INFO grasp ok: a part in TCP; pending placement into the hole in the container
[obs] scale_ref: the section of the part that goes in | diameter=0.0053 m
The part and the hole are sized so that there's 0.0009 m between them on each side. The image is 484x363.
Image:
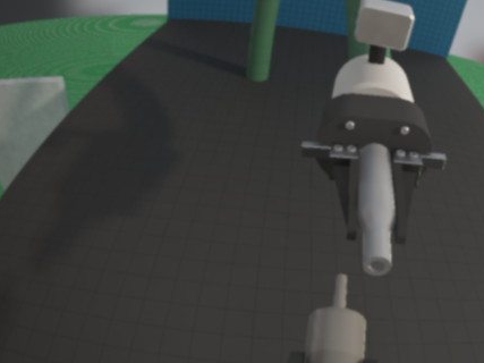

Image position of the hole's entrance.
[377, 266]
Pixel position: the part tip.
[341, 277]
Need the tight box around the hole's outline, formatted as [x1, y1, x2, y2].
[369, 260, 385, 271]
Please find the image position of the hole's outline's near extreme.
[377, 260]
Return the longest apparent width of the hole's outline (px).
16 px
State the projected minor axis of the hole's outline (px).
11 px
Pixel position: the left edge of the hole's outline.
[369, 266]
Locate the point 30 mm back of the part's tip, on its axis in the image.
[335, 343]
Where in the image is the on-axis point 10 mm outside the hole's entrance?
[377, 283]
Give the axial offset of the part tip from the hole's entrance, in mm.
12 mm
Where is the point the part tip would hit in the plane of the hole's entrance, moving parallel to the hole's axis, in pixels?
[343, 256]
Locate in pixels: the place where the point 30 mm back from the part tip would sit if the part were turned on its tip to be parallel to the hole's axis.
[337, 339]
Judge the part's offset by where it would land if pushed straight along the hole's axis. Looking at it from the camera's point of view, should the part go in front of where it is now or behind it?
behind
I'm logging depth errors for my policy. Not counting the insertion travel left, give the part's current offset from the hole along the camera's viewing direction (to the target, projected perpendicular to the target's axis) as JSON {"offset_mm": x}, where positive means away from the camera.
{"offset_mm": -6}
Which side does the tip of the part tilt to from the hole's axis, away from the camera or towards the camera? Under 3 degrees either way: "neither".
Towards
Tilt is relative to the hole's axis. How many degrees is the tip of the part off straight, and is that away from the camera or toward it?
6°, toward the camera
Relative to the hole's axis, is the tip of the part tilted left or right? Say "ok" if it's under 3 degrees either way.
ok
